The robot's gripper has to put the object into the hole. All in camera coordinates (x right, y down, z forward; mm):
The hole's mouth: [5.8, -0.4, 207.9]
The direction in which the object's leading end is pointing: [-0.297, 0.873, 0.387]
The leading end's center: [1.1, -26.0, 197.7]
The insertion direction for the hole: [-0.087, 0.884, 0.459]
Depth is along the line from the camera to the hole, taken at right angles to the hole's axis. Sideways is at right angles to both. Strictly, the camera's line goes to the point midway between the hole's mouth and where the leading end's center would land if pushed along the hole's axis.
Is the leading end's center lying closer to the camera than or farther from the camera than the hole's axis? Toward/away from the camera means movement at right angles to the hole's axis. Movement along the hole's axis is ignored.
Farther

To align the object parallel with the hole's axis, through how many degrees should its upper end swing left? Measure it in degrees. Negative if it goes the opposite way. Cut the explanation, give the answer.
12.0

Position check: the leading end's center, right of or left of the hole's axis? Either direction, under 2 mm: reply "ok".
Left

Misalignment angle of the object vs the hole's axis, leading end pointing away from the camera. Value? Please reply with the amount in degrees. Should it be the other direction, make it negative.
-4.2
